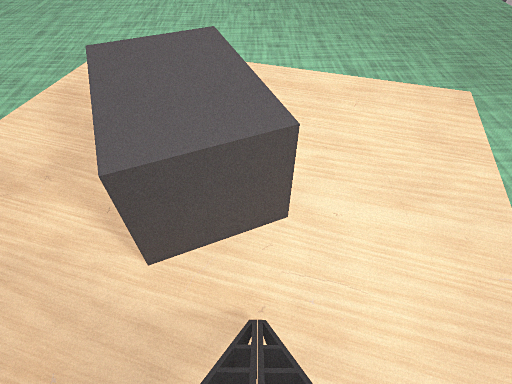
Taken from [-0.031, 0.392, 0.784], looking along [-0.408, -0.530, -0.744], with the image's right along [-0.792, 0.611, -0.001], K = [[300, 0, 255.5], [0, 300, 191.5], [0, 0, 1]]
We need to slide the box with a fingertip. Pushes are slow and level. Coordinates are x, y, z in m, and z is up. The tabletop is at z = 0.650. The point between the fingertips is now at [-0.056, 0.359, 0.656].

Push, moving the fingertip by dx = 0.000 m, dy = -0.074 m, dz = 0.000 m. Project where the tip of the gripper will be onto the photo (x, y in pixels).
[172, 212]

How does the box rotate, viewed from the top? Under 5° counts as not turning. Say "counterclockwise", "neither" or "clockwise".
clockwise
